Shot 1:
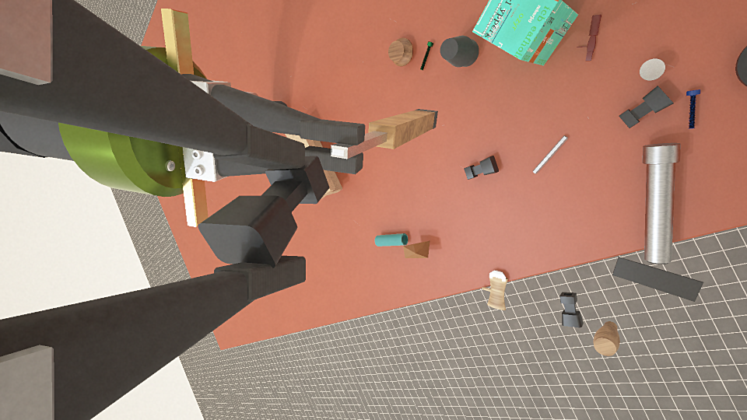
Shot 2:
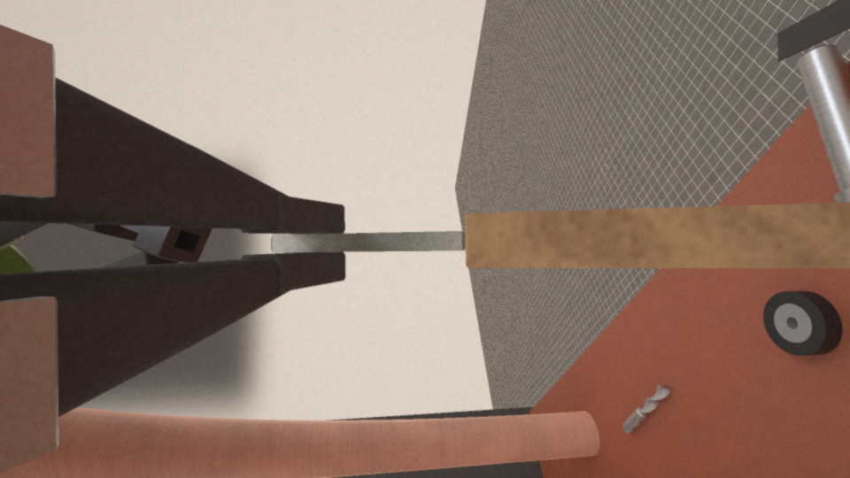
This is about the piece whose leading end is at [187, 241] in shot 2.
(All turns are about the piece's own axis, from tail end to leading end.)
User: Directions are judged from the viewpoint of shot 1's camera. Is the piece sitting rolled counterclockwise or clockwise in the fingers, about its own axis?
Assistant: Clockwise
